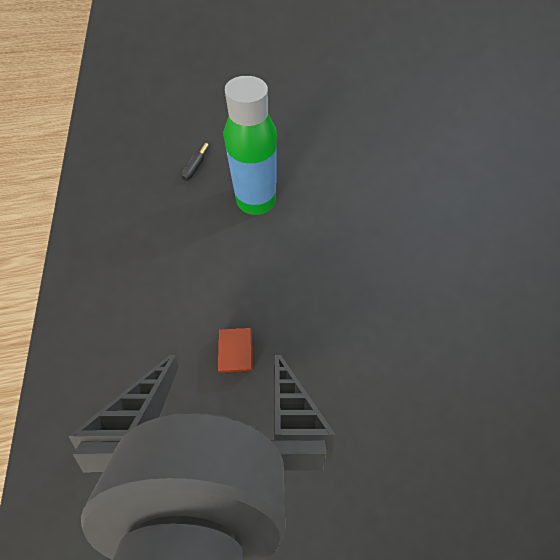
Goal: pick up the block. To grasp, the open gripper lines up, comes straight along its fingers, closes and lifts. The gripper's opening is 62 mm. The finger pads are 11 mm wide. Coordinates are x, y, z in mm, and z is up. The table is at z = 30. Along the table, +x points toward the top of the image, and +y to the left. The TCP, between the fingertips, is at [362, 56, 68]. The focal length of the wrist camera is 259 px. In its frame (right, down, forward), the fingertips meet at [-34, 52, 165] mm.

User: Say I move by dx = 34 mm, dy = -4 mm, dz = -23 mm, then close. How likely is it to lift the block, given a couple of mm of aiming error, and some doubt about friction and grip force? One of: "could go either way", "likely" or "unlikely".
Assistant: could go either way
